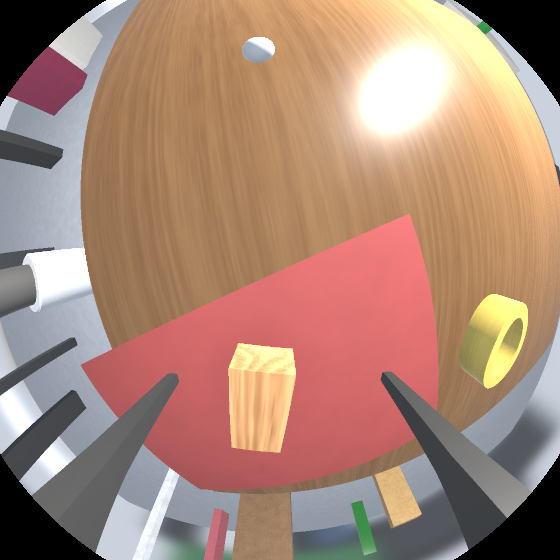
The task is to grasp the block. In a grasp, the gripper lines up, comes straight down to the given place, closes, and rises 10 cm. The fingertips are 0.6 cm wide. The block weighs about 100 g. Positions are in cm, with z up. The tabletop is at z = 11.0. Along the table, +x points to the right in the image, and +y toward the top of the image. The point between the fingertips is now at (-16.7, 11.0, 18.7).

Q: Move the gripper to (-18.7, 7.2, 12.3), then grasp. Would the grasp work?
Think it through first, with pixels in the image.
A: Open fingertips: (196, 367) and (316, 370)
Their height above the table: 1.3 cm
Way in: clear.
The fingers overlap it by 2.5 cm from their tips.
Width at the pads: 4.5 cm
Once gripped, the pads press on it head-on.
Weight: about 100 g
Center of mass: (259, 404), 3.3 cm horizontally from the middle of where it's gripped
The pads can hold that.
Answer: Yes.
